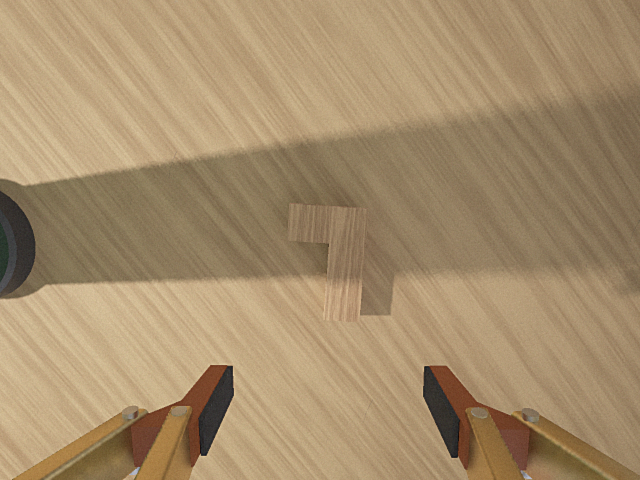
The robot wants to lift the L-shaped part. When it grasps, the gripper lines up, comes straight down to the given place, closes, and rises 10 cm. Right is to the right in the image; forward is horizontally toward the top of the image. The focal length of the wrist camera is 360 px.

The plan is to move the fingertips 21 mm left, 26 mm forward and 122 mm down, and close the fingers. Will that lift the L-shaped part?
No

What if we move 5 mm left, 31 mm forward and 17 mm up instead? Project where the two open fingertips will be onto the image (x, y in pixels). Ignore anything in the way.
(204, 321) and (426, 321)

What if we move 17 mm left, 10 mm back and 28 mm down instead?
(214, 368) and (371, 368)

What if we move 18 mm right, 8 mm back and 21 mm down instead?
(284, 373) and (449, 373)

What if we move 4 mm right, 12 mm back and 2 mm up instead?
(244, 410) and (434, 411)

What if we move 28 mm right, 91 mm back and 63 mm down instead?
(311, 465) and (436, 466)

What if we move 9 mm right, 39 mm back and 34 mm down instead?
(270, 416) and (420, 417)

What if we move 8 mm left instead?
(214, 379) and (403, 380)

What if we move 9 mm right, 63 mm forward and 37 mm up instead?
(222, 237) and (500, 236)
